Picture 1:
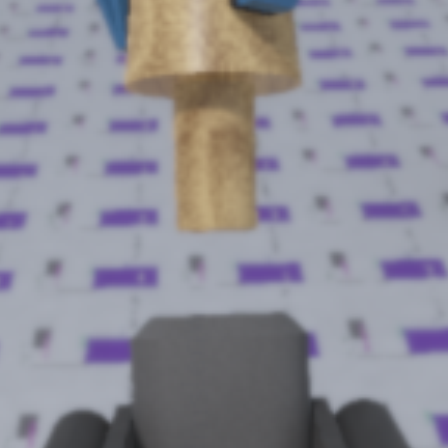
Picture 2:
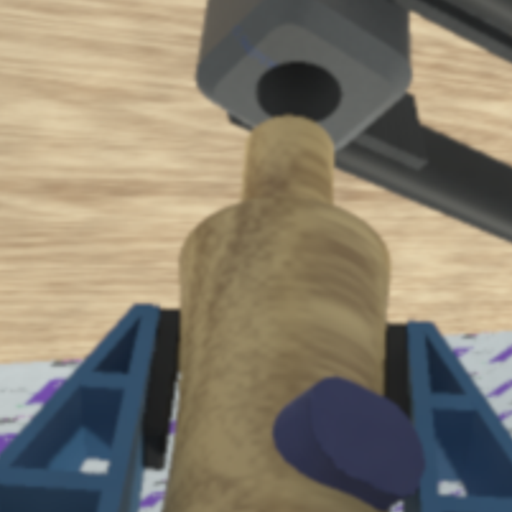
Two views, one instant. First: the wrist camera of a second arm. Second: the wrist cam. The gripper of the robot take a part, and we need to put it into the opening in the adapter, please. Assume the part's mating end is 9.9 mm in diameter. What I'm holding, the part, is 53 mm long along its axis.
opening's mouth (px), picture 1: (214, 314)
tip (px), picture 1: (216, 230)
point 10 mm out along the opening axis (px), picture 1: (211, 231)
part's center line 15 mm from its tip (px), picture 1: (213, 105)
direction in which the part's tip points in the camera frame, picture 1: [0.02, 1.00, 0.08]
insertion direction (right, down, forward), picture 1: [0.04, 1.00, 0.06]
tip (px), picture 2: (289, 147)
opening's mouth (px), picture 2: (298, 93)
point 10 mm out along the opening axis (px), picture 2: (294, 155)
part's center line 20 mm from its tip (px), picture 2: (284, 291)
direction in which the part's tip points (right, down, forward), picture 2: [0.01, -0.61, 0.79]
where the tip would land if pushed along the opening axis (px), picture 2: (293, 85)
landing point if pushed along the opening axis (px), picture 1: (219, 314)

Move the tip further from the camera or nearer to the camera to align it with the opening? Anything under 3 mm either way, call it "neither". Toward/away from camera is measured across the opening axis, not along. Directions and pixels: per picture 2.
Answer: neither

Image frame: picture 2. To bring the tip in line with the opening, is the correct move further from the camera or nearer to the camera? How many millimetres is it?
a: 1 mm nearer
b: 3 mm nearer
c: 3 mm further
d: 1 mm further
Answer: d
